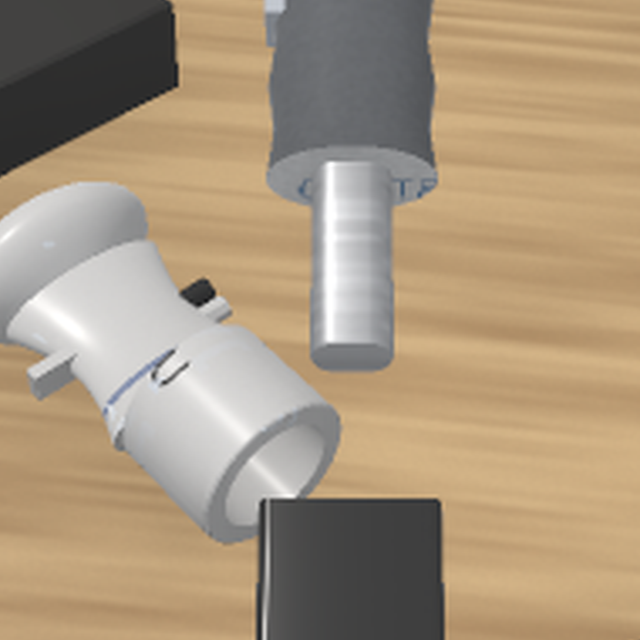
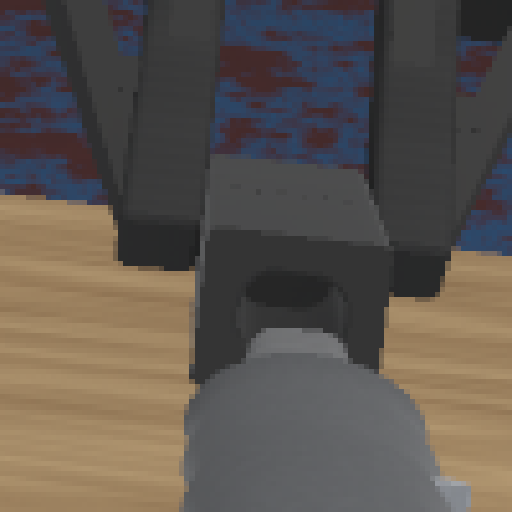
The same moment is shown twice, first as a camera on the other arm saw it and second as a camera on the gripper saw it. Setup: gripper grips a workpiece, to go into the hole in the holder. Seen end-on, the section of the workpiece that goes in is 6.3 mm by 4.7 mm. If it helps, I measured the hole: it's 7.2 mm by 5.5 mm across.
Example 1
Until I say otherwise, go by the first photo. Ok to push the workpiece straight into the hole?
Yes. It's lined up and straight, so guide it straight in.
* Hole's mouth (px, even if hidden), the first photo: [350, 529]
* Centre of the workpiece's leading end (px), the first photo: [352, 358]
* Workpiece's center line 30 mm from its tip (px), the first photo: [351, 37]
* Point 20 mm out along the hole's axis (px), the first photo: [350, 289]
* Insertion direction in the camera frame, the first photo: [0.00, 0.92, -0.39]
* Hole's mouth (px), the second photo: [292, 316]
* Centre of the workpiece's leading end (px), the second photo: [296, 364]
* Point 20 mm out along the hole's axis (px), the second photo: [302, 387]
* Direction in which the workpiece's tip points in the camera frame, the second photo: [-0.04, -0.11, 0.99]
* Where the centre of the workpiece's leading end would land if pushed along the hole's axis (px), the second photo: [290, 316]
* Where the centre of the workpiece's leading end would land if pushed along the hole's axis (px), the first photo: [352, 529]
